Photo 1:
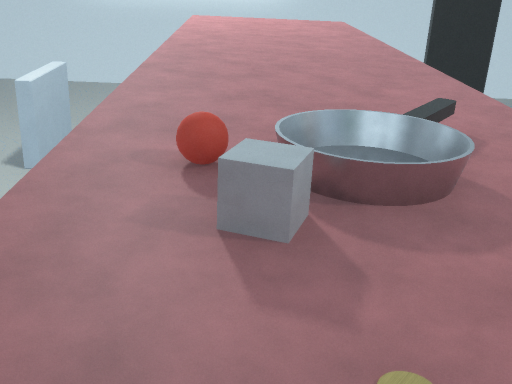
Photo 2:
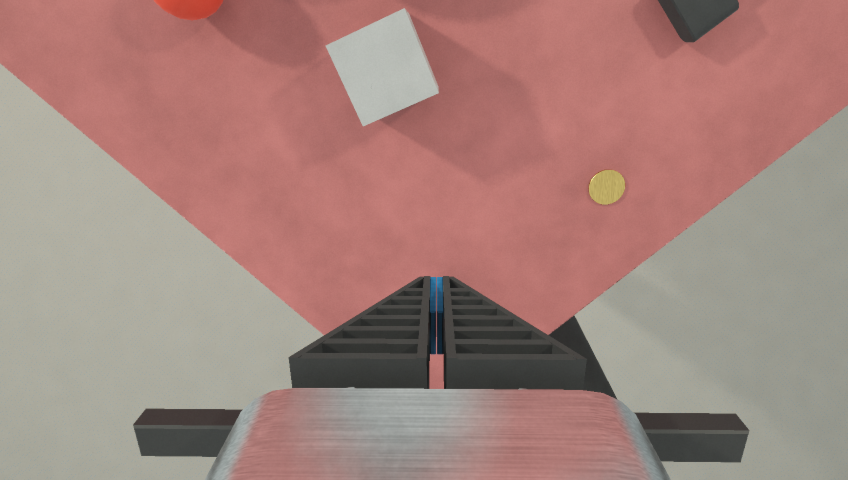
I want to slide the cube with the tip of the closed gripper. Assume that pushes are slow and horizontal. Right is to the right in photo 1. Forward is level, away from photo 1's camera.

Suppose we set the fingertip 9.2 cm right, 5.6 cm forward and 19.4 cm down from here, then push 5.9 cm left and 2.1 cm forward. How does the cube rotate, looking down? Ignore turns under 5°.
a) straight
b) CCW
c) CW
b
